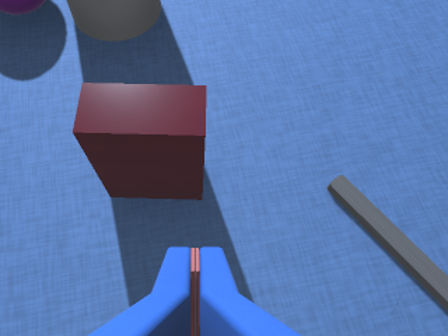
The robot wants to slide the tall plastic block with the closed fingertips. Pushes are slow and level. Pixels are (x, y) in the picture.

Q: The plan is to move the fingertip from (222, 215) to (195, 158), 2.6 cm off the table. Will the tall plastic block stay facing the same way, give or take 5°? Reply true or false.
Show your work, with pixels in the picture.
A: In the picture, it goes mostly up.
The center of mass is at (151, 150). Projected to the push's height, it's at (154, 162).
The push's line passes right of the center of mass.
Pushing up, right of the center of mass, turns it counterclockwise.
Answer: false
